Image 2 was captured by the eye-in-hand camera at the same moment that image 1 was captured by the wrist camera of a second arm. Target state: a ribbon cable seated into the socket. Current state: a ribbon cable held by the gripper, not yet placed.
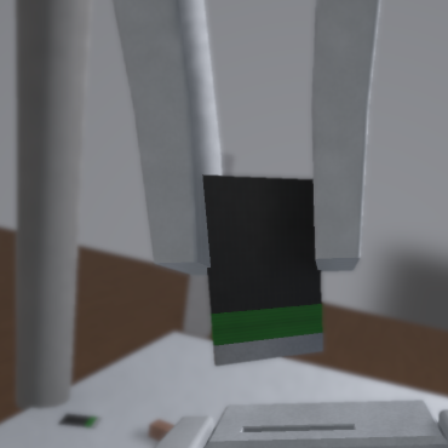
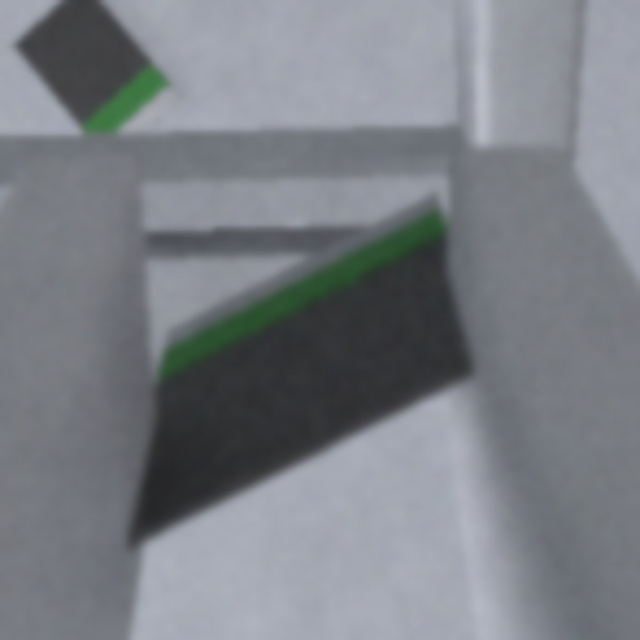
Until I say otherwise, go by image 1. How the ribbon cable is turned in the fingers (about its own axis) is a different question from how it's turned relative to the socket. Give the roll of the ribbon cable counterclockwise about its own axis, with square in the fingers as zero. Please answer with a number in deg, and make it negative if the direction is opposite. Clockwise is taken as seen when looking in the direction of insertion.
27

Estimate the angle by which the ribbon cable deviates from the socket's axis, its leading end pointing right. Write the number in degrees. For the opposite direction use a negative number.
-1

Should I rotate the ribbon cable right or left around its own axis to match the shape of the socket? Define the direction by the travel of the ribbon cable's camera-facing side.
left

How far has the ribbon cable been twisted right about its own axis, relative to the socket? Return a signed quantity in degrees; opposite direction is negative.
27

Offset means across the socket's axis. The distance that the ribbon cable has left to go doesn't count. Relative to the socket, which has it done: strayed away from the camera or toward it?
toward

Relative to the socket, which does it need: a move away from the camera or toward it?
away
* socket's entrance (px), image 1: (298, 427)
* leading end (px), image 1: (271, 357)
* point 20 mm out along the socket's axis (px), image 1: (293, 337)
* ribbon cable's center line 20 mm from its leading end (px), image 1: (266, 255)
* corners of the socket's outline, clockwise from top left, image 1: (243, 426), (353, 424), (353, 428), (241, 431)
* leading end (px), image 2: (304, 267)
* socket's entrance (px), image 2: (253, 241)
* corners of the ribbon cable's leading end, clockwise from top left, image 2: (167, 329), (435, 191), (443, 205), (175, 343)
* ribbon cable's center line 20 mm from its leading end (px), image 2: (301, 364)
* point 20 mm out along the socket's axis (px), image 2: (243, 311)
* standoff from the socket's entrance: 16 mm
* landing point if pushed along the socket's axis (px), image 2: (305, 215)
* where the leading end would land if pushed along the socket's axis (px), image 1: (276, 432)

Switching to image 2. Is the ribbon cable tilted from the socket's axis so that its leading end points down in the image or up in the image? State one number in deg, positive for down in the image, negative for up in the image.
-2
